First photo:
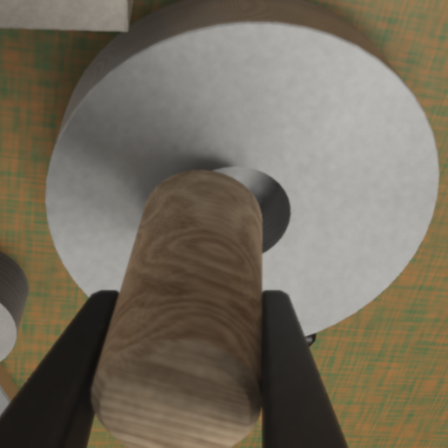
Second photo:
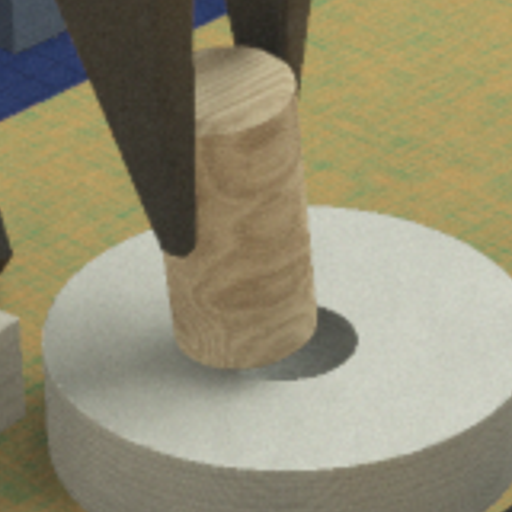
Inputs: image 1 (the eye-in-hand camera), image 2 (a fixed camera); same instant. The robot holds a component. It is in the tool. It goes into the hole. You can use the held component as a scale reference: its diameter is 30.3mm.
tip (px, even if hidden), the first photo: (203, 216)
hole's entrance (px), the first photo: (232, 216)
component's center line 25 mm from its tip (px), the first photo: (194, 280)
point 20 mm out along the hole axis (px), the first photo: (239, 265)
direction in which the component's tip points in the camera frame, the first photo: [0.00, -0.46, 0.89]
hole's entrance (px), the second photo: (283, 340)
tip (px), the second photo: (246, 331)
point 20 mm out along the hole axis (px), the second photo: (284, 257)
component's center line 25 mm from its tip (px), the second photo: (234, 232)
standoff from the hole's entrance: 5 mm
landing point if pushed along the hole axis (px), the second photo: (246, 351)
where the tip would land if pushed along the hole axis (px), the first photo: (202, 205)
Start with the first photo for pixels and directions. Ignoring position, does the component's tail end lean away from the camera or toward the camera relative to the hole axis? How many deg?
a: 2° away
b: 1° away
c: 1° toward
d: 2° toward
d
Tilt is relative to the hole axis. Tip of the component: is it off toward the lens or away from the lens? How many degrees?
Away from the lens, 2°
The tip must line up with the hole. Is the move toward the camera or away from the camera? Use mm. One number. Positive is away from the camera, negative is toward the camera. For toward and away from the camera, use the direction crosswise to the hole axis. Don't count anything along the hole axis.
+5
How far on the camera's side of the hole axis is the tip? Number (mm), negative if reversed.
+5
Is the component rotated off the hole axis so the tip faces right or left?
right
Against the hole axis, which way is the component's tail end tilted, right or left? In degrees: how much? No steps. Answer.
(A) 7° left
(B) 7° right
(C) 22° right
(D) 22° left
A
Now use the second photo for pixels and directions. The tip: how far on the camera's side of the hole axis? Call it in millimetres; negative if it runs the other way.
+4
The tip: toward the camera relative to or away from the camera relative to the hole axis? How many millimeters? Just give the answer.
toward, 4 mm
